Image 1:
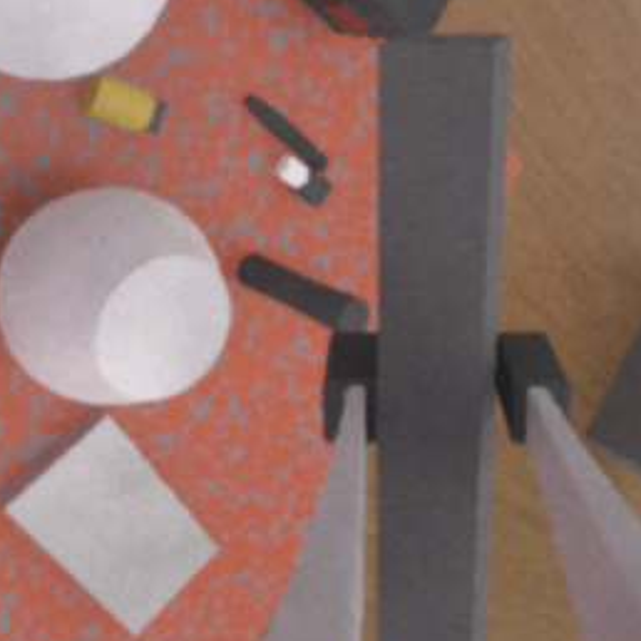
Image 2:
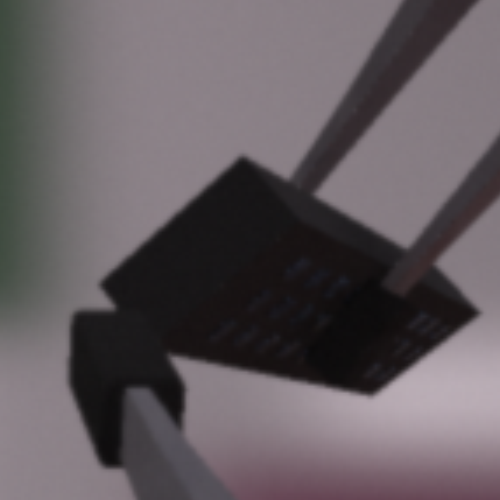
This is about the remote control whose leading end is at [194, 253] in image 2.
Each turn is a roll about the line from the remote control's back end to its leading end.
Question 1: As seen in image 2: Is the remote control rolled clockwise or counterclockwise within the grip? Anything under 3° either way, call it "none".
Clockwise
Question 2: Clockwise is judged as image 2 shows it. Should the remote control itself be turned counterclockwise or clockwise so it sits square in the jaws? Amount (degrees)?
11.7° counterclockwise
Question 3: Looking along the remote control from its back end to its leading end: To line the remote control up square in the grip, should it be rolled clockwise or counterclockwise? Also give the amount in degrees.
11.7° clockwise
